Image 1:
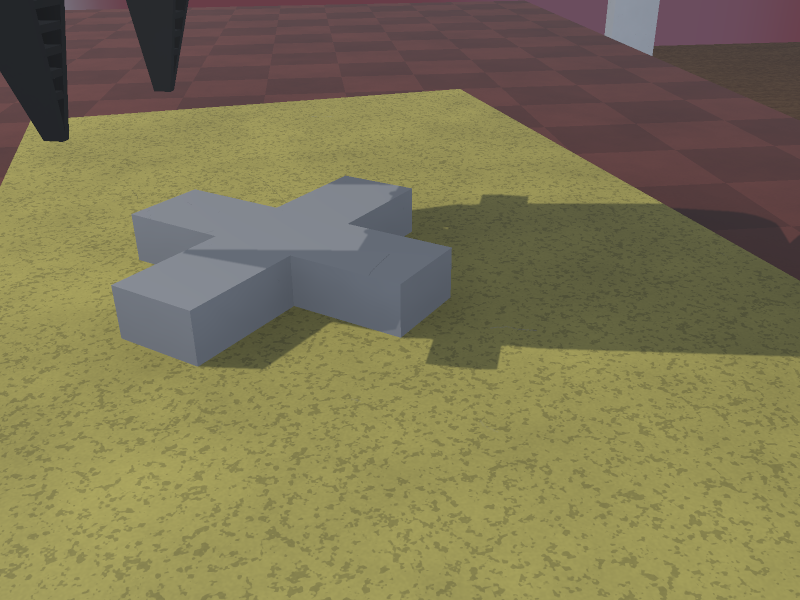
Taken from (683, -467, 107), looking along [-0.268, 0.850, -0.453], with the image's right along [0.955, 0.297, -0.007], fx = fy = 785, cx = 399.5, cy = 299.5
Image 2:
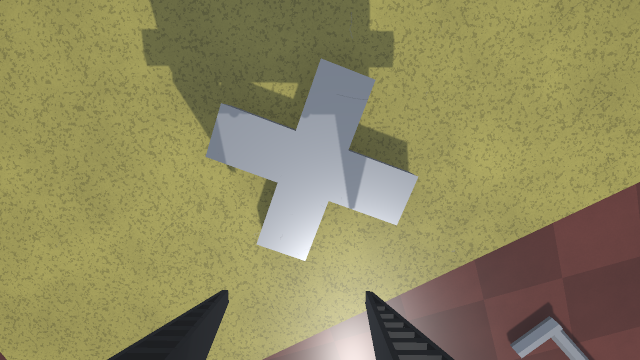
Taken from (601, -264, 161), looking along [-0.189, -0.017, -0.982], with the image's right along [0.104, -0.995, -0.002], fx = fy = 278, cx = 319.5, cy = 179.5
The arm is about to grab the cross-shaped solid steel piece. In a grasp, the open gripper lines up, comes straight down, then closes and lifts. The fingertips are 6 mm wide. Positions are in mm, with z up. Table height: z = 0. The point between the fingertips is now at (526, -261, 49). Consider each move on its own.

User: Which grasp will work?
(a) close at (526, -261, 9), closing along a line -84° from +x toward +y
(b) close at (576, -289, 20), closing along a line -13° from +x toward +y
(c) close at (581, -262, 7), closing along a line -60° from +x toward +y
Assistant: (c)

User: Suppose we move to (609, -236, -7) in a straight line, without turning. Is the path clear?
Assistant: No

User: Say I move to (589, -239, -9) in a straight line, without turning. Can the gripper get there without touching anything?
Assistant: No
